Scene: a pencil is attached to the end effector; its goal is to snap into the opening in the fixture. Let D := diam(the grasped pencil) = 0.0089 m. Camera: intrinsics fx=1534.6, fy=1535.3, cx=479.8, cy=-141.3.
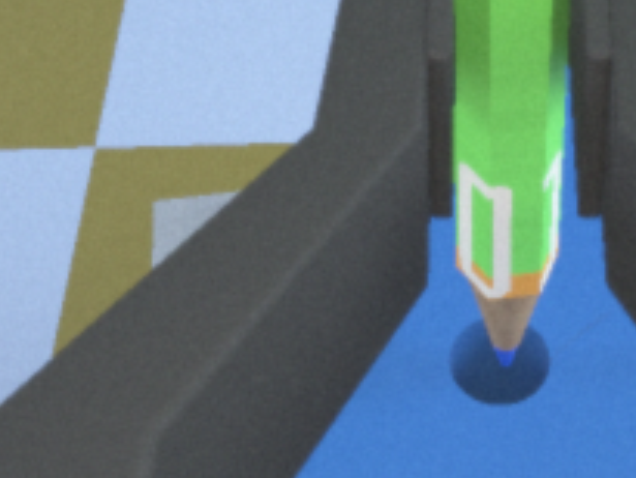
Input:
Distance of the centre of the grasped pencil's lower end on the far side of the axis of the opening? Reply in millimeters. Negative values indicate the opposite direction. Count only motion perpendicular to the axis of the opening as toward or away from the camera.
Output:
-1.3
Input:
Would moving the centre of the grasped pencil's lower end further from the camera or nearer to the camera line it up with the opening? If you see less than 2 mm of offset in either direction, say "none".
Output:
none
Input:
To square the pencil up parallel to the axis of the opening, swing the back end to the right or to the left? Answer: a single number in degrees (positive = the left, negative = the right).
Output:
0
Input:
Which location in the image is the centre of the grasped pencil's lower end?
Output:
x=505, y=362
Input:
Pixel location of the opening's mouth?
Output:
x=499, y=360
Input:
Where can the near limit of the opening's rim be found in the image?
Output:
x=498, y=405
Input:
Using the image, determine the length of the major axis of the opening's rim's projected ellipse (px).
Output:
101
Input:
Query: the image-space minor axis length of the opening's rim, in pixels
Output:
88
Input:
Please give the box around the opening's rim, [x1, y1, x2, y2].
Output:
[448, 316, 550, 405]
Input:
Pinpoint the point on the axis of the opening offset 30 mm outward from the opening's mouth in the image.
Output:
x=502, y=149
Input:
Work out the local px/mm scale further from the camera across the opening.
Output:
9.3
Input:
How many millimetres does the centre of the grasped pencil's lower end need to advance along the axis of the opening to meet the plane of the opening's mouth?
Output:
1.6 mm
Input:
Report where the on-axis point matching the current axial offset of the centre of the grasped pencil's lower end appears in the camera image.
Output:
x=499, y=350
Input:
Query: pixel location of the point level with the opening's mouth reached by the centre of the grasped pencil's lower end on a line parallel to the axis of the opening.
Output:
x=505, y=372
